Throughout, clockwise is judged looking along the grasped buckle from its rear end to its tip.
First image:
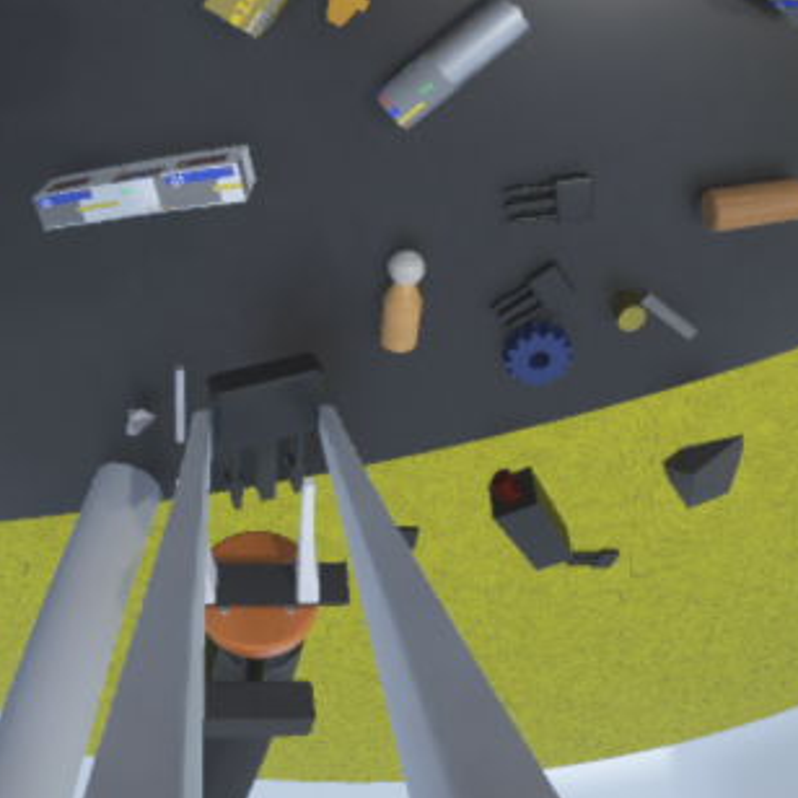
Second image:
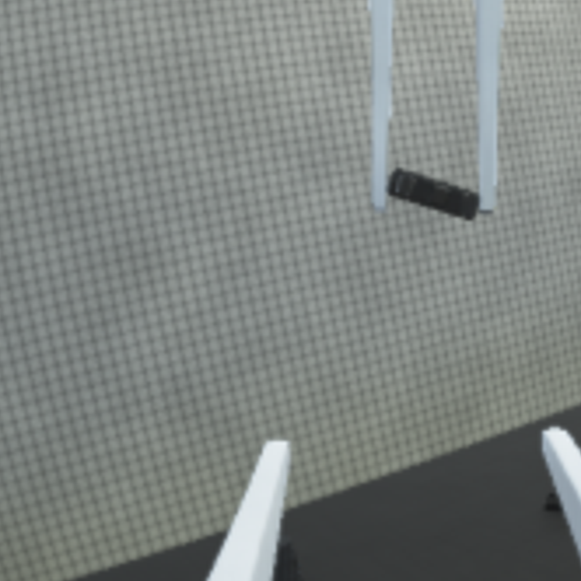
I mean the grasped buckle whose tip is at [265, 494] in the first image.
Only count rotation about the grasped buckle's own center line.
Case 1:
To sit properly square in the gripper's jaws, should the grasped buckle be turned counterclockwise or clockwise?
Clockwise
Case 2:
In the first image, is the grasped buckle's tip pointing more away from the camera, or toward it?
Away
